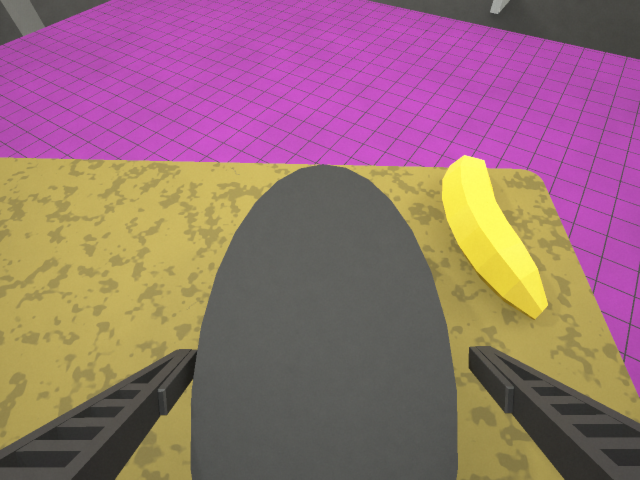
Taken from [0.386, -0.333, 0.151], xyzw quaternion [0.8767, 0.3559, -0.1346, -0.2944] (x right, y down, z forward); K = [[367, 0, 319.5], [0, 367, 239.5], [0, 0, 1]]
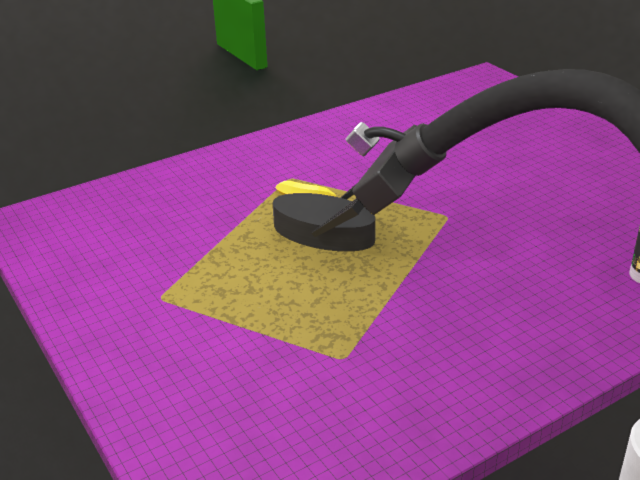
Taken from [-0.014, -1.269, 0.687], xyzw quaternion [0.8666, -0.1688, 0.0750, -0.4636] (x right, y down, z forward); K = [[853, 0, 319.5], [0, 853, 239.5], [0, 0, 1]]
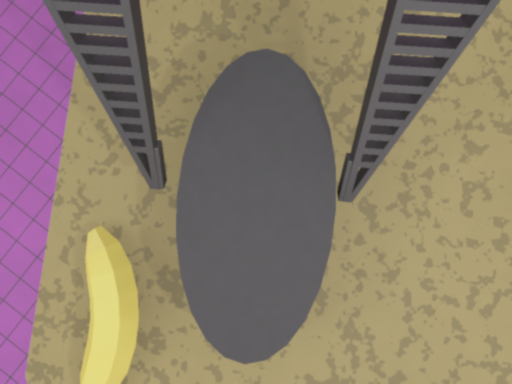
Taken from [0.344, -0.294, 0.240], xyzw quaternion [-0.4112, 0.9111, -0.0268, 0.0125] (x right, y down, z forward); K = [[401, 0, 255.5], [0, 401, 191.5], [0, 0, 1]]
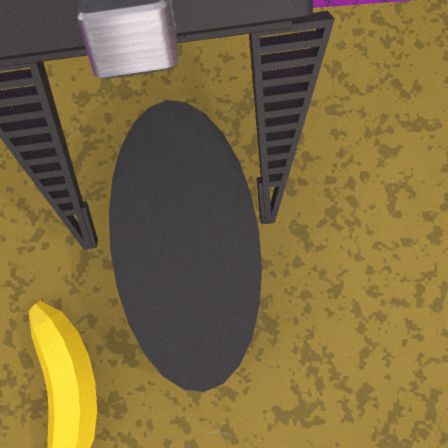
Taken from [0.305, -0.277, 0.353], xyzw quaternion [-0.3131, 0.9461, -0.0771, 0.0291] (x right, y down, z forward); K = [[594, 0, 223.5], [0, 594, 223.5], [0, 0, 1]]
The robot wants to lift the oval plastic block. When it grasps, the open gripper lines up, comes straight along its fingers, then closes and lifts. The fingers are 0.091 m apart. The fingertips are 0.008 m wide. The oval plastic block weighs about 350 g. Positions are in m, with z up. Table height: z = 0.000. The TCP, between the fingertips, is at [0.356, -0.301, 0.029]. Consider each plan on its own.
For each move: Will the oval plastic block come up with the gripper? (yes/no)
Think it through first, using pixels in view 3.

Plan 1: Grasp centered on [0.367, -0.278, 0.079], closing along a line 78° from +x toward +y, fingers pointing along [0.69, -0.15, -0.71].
Open fingertips: [88, 254] and [286, 145]
Their height above the table: 0.079 m
Way in: clear.
Between the pads: nothing. They close 0.051 m to the side of it.
Answer: no

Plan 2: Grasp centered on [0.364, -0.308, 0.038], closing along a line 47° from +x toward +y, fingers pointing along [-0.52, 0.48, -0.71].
Open fingertips: [161, 166] and [341, 171]
Their height above the table: 0.038 m
Way in: clear.
The fingers overlap it by 0.007 m from their tips.
Width at the pads: 0.077 m
Once gripped, the pads press on it about 5° from head-on.
Weight: about 350 g
Center of mass: [256, 203]
The pads can hold that.
Answer: yes
